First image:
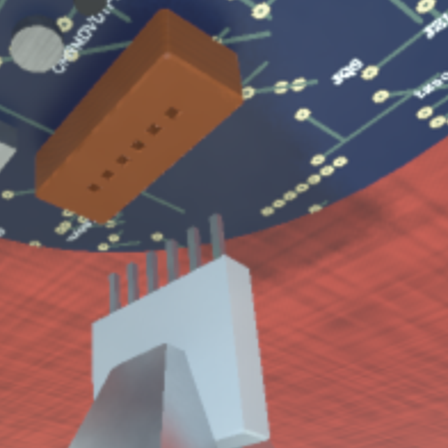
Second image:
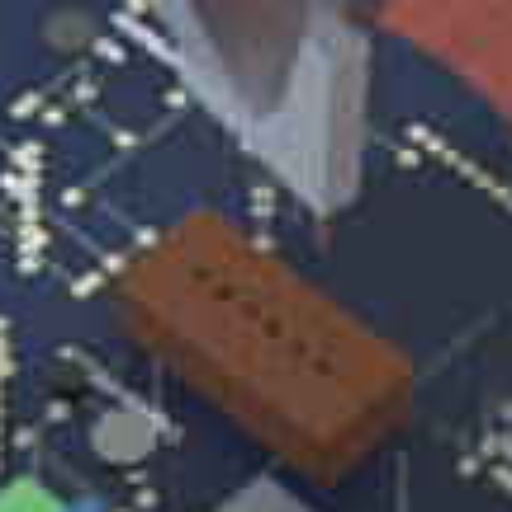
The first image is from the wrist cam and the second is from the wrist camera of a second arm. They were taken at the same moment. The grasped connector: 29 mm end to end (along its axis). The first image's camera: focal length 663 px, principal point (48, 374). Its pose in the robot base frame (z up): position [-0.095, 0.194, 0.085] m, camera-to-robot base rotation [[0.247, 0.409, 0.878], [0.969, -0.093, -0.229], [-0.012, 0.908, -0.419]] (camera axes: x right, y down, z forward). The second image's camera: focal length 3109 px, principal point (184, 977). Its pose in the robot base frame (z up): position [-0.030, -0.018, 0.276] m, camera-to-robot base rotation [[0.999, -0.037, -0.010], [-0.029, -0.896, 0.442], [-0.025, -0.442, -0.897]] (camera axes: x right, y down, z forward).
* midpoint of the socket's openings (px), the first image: (130, 154)
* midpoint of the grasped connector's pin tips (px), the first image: (161, 248)
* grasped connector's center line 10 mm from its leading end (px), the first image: (165, 315)
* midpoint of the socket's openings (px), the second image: (262, 319)
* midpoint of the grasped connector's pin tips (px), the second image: (266, 189)
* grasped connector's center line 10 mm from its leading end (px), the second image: (268, 120)
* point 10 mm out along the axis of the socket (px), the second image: (262, 257)
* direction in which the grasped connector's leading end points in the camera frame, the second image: [0.00, 0.44, 0.90]
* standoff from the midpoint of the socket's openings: 16 mm
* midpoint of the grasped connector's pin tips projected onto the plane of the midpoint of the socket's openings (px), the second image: (266, 293)
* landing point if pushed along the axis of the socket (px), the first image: (154, 152)

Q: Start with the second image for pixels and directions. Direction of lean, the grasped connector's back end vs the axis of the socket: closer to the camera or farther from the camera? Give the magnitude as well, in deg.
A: 0°

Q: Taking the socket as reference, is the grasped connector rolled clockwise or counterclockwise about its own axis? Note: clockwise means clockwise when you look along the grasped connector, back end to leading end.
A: clockwise

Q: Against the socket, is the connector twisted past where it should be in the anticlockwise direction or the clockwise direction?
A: clockwise

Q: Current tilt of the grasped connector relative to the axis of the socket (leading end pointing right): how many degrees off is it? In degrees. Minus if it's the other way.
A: -1

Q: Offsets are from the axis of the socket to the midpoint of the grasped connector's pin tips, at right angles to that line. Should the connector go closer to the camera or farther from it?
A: Closer
